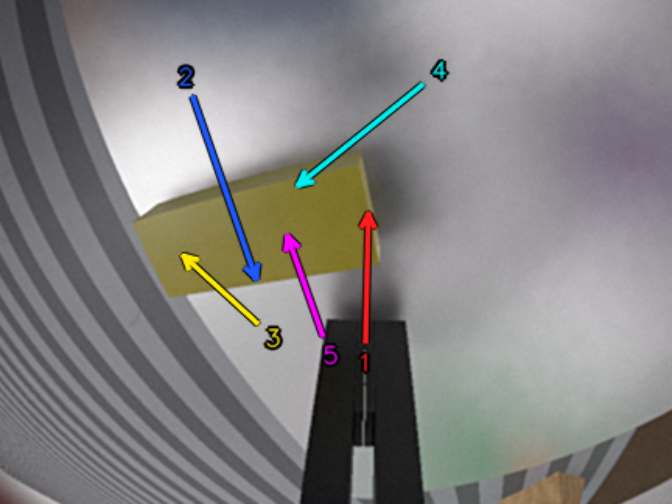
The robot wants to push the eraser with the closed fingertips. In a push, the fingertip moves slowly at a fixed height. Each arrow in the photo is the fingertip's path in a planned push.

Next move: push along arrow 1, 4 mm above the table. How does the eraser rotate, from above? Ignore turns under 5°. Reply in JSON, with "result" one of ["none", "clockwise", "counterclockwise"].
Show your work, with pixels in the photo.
The push goes from (365, 341) to (368, 214).
In the photo, it goes mostly up.
The center of mass is at (252, 230). Projected to the push's height, it's at (254, 226).
The push's line passes right of the center of mass.
Pushing up, right of the center of mass, turns it counterclockwise.
Answer: {"result": "counterclockwise"}
